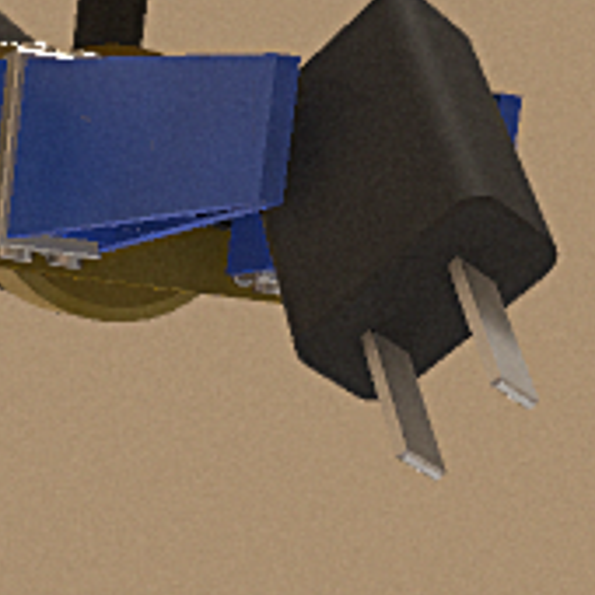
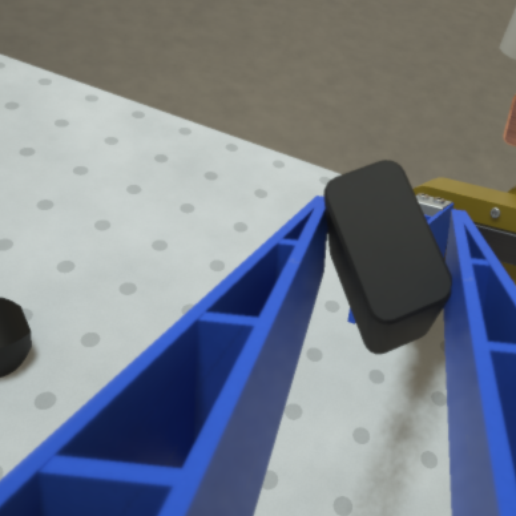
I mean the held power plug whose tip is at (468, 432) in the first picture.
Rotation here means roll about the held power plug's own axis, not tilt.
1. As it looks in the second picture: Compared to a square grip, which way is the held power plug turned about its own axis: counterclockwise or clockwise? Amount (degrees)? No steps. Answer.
counterclockwise, 28°
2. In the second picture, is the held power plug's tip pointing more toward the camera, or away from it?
away
